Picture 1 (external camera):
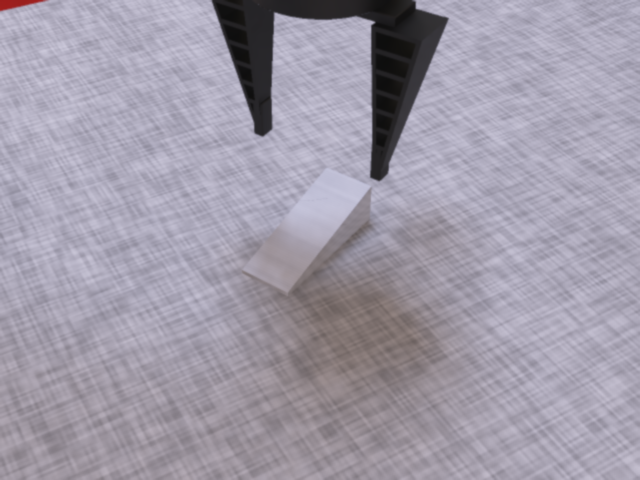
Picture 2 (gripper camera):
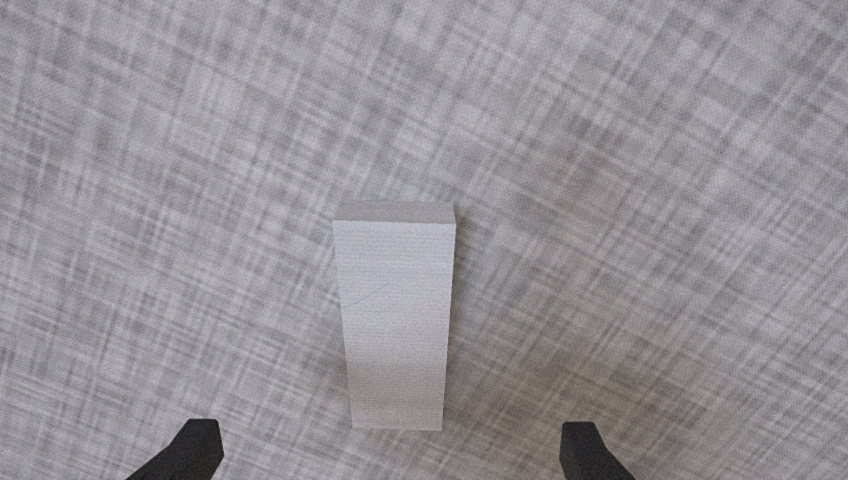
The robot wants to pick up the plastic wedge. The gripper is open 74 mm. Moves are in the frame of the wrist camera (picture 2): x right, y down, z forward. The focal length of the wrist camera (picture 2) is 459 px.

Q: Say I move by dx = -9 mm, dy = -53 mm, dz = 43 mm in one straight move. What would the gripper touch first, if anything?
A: Nothing

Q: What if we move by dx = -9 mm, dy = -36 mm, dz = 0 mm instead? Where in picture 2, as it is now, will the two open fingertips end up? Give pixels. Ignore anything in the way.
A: (181, 275) and (518, 275)
